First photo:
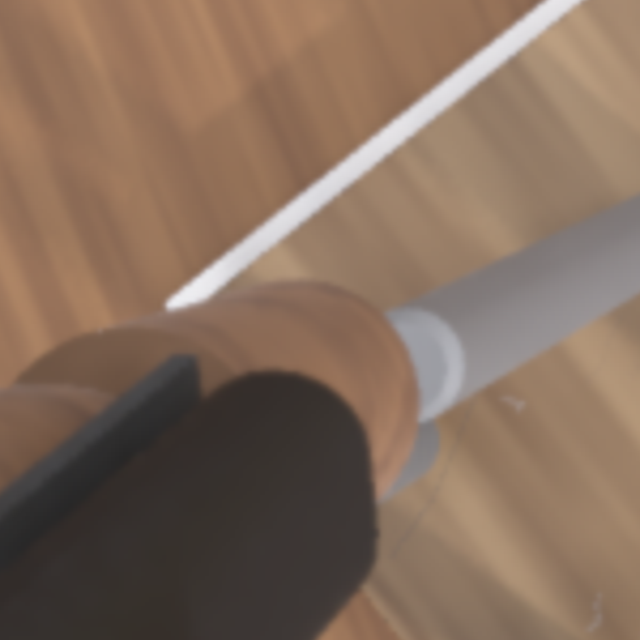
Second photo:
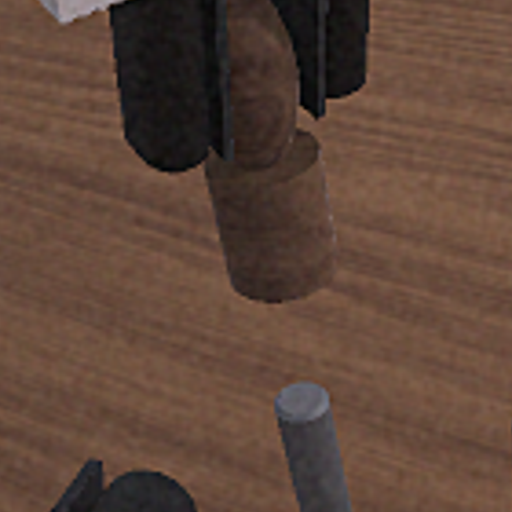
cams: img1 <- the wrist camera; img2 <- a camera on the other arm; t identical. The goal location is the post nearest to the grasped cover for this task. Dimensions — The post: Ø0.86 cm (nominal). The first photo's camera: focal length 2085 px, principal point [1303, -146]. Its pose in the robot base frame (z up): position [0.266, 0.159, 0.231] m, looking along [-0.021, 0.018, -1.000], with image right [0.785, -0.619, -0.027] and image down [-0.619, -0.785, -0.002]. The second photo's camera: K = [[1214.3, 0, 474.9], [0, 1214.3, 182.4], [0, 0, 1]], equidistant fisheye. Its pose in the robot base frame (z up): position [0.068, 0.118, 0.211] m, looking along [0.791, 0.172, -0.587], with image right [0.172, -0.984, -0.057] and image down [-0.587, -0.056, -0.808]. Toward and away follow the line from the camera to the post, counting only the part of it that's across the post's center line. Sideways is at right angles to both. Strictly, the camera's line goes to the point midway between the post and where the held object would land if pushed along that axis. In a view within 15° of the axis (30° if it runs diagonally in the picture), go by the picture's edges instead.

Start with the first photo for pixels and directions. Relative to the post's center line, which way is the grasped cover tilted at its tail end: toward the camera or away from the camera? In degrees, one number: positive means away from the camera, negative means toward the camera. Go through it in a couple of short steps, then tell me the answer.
Leading end at [294, 406]
10 mm back along its center line: [211, 440]
If it were straight, that would be at [207, 451]
The difference has a component of 9.0 px toward the camera
At about 16.93 px/mm, that's 9.0 / 16.93 = 0.5 mm
Its tail end leans asin(0.5 / 10) = 3° that way, so its leading end points away from the camera
Final answer: -3
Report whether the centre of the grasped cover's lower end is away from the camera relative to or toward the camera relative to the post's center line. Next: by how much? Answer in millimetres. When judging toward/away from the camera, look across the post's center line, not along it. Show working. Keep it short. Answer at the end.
The first photo: leading end at [294, 406], post at [401, 368]
The second photo: leading end at [284, 269], post at [300, 398]
Let g be the gap along the axis, d the offset away from the first photo's camera, and s the offset downward in the first photo
s ≈ -1.1 mm
In the first photo it looks 6.3 mm out along the axis: 0.47 g + 0.88 d + 0.01 s = 6.3
In the second photo it looks 18.4 mm out along the axis: 0.71 g - 0.57 d - 0.41 s = 18.4
Solving: g = 21.7 mm, d = -4.4 mm
Final answer: toward, 4.4 mm
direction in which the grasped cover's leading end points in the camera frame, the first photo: [0.00, 0.06, 1.00]
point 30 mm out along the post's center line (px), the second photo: [267, 244]
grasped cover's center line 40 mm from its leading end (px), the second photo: [234, 14]
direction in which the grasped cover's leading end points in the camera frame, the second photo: [0.08, 0.84, 0.53]
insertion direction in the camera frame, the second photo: [0.06, 0.81, 0.59]
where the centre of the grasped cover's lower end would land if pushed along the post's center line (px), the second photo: [306, 377]
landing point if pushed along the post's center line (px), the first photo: [446, 328]
